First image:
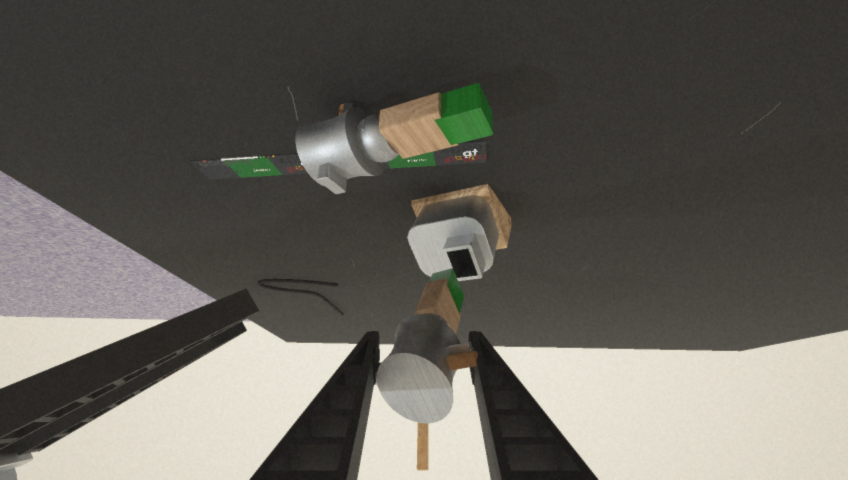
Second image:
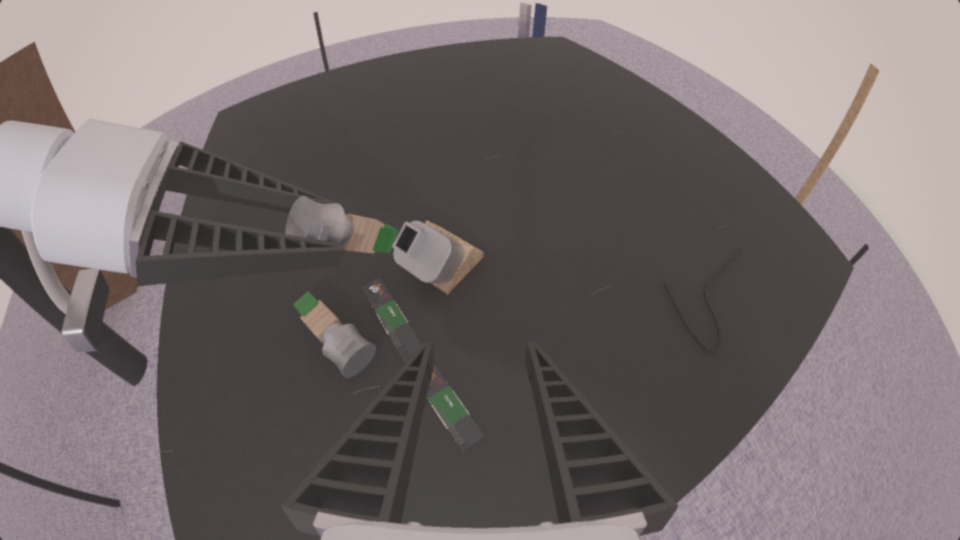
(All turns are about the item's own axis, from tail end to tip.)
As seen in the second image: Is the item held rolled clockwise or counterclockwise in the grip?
counterclockwise
